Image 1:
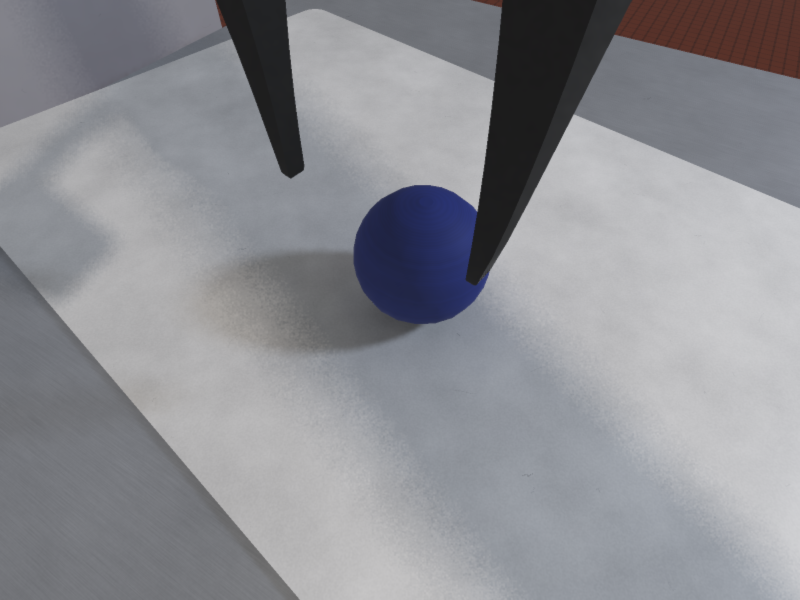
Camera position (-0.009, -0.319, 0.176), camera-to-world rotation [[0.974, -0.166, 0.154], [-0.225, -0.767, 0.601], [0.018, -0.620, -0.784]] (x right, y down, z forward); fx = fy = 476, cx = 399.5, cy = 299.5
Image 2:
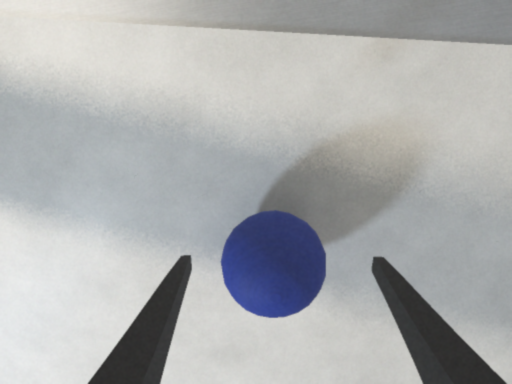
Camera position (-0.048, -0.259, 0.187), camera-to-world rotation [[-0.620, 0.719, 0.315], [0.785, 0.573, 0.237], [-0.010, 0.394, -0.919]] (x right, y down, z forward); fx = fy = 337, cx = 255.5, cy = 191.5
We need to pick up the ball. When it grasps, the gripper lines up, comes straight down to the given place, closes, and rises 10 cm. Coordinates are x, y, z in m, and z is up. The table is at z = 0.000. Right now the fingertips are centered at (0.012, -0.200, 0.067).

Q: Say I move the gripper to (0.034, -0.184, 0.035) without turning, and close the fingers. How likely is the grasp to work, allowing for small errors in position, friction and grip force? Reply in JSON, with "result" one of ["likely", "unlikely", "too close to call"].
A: {"result": "likely"}

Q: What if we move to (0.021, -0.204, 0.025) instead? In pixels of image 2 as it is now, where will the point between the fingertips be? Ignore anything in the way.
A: (260, 222)

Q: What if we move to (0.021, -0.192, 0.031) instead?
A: (278, 241)

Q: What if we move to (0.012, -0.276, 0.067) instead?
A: (124, 154)

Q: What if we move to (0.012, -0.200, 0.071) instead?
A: (282, 268)

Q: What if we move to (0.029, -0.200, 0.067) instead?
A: (256, 286)

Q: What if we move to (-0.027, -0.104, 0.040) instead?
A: (465, 278)

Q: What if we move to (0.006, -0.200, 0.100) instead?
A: (300, 308)
